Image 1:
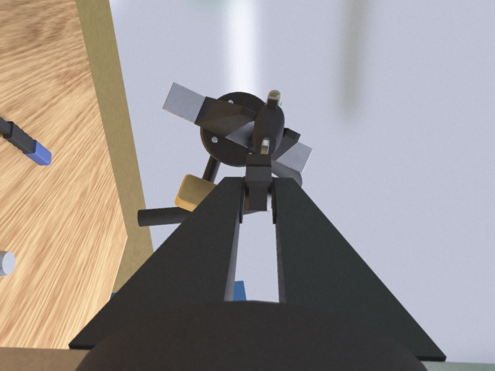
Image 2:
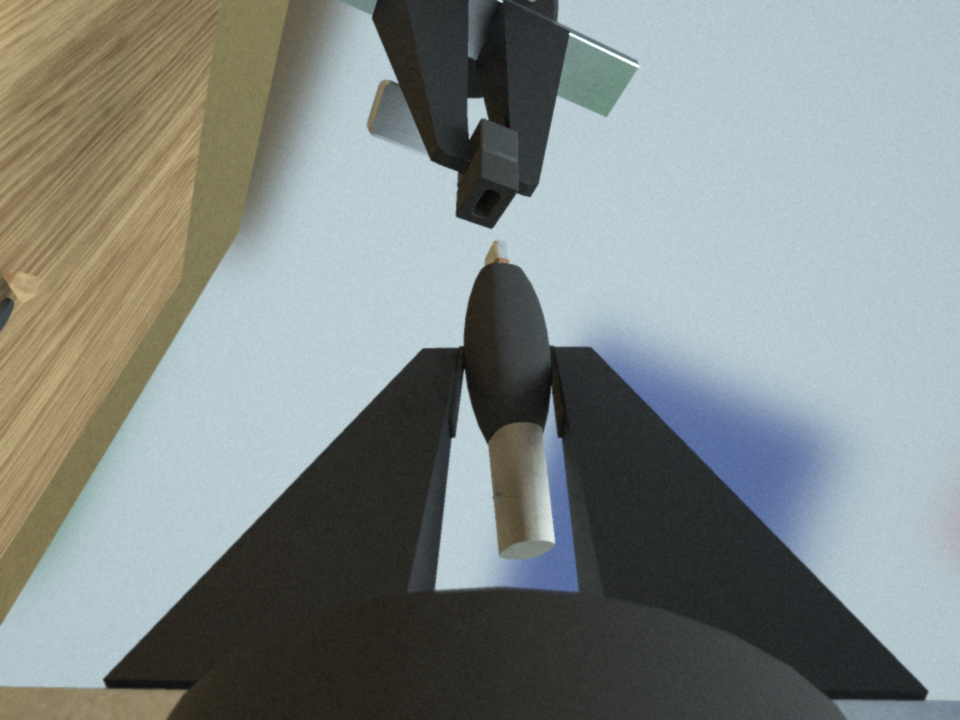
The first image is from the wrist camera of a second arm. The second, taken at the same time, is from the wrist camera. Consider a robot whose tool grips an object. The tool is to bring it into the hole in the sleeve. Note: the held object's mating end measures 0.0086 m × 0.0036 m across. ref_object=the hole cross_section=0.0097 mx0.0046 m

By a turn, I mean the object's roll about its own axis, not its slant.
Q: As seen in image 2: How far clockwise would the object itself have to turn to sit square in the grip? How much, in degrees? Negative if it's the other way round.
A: -21
